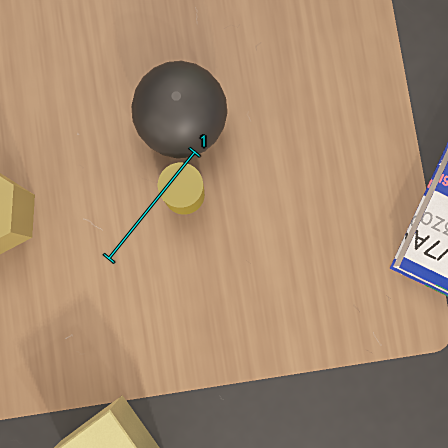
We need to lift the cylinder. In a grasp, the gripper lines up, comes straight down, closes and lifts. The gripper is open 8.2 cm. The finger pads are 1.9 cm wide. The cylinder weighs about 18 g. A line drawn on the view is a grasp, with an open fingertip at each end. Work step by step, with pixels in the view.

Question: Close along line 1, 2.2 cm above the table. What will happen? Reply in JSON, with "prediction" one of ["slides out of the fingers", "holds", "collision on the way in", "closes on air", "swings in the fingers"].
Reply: Open fingertips: (108, 258) and (194, 152)
Way in: a finger hits the ball at (189, 116).
Answer: {"prediction": "collision on the way in"}
